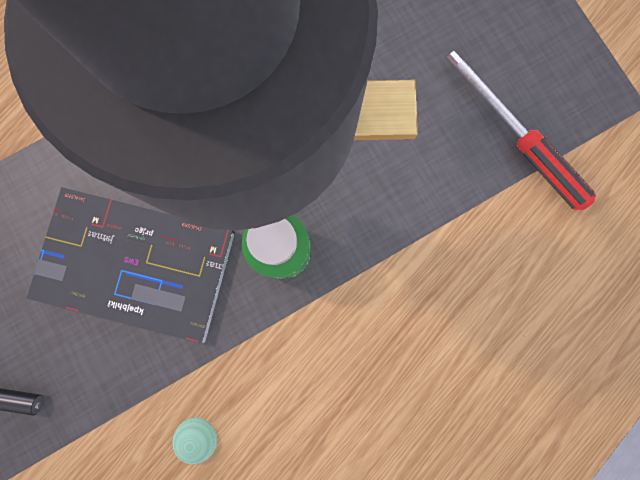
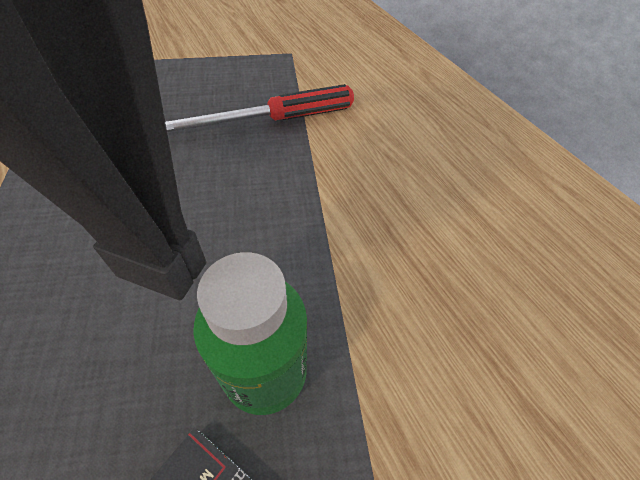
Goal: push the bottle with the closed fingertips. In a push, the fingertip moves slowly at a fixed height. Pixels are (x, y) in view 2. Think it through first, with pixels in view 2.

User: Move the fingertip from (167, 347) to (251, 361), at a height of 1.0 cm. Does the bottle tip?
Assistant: Center of mass: (256, 342)
The push is 1.0 cm up, and the edge of the base is 2.1 cm past the center of mass.
Tipping takes table friction over about 2.1, and most tables have less.
Answer: No.
